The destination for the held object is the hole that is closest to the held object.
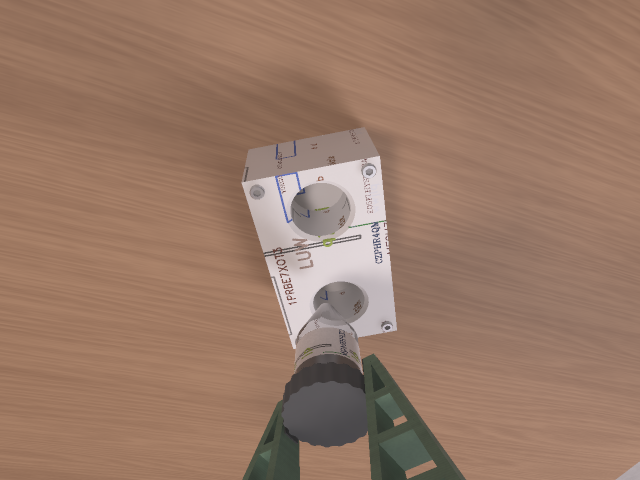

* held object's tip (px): (326, 308)
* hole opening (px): (339, 304)
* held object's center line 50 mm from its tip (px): (328, 390)
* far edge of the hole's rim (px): (341, 322)
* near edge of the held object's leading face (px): (325, 302)
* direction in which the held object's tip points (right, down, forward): [-0.01, -0.46, 0.89]
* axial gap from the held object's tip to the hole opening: 17.3 mm
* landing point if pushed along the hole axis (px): (323, 285)
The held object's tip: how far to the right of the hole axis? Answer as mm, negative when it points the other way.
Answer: -6.9
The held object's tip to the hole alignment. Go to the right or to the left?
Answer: right
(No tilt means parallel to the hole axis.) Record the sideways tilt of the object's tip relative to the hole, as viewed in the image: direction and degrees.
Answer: Right, 3°
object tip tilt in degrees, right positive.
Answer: 3
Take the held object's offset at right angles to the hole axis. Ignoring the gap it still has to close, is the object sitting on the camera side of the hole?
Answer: Yes
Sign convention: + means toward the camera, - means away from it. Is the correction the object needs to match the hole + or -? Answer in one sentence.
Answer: The correction is -.
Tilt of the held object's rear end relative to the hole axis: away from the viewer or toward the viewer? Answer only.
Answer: toward
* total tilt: 7°
